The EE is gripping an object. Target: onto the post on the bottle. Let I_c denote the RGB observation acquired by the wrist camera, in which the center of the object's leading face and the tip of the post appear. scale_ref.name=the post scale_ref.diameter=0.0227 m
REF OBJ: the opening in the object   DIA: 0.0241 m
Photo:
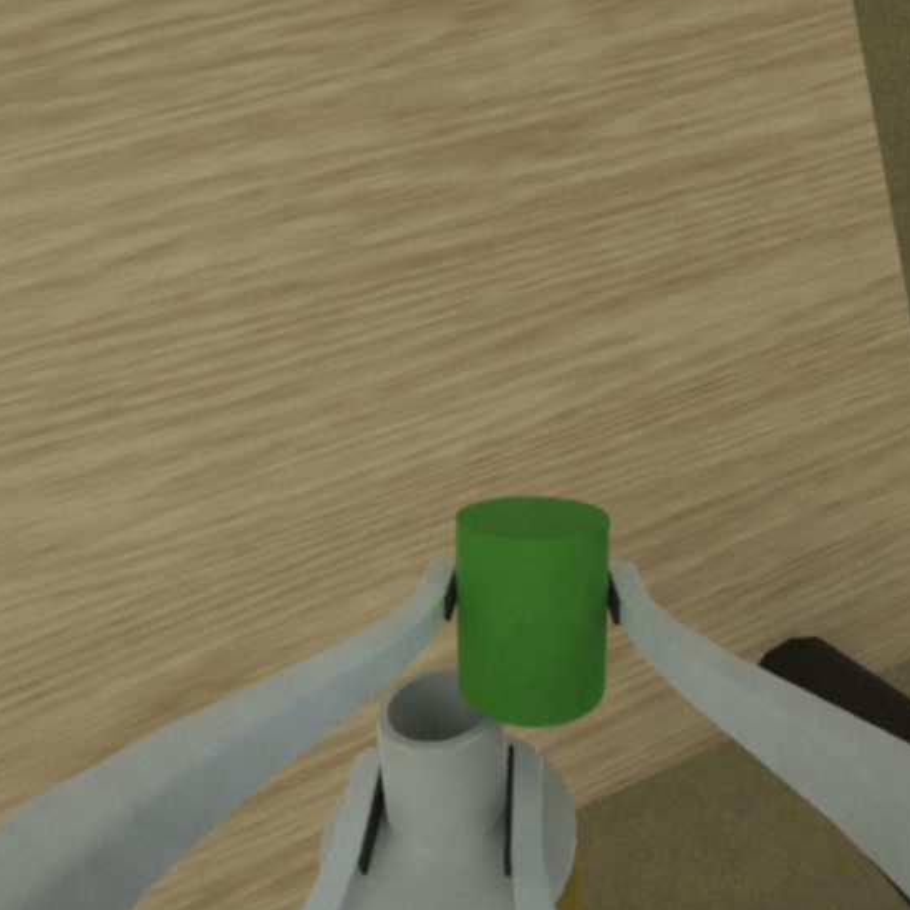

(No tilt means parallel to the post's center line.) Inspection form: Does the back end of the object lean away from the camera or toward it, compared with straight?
The back end leans 3° away from the camera.
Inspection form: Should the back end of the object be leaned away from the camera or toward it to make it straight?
The back end should be leaned 3° toward the camera.
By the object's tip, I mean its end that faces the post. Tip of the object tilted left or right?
Left
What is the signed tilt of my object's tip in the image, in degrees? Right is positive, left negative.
-3°
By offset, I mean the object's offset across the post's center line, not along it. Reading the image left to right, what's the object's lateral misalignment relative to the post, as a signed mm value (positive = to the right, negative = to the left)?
+17 mm
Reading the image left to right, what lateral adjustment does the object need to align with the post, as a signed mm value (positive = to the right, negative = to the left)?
-17 mm
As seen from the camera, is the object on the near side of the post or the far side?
far
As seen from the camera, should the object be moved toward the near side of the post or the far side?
near
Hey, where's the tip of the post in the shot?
[439, 703]
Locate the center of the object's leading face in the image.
[531, 680]
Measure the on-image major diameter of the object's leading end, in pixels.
147
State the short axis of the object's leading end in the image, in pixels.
84
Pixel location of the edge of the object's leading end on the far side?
[523, 643]
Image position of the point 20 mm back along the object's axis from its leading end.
[531, 578]
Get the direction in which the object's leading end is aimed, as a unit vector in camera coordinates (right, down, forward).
[0.00, 0.99, 0.14]
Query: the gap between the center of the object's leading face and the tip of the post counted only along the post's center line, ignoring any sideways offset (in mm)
1
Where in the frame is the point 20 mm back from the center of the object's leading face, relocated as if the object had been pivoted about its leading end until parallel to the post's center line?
[525, 581]
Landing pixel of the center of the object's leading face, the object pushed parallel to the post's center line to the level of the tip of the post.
[531, 686]
